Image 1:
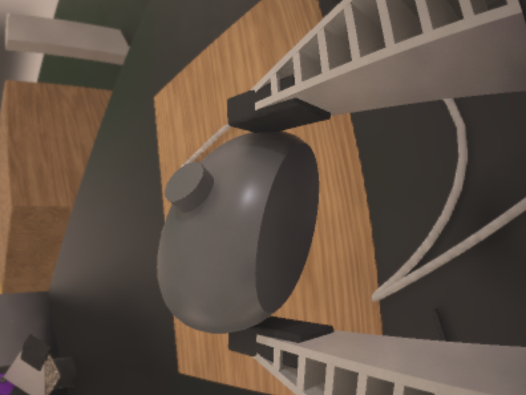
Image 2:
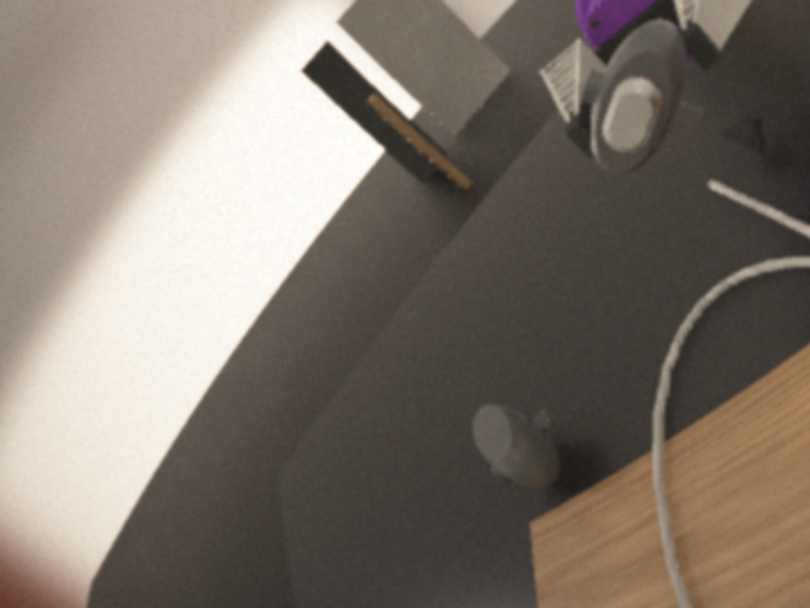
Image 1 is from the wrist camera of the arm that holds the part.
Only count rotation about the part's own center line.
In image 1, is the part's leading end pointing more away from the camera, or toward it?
away
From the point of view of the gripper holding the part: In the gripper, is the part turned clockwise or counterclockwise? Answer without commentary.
clockwise
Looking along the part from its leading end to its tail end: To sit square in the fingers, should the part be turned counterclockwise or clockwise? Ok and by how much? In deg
clockwise, 31 degrees
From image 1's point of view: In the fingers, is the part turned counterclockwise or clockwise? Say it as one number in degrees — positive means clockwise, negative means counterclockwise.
31
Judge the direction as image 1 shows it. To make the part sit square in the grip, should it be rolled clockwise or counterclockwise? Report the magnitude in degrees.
counterclockwise, 31 degrees
